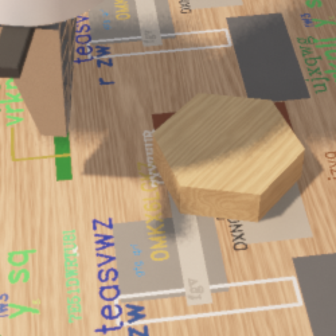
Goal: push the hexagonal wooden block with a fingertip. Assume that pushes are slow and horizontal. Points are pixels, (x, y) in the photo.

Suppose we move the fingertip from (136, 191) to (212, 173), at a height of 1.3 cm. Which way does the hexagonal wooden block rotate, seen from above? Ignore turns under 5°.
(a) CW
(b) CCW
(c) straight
b
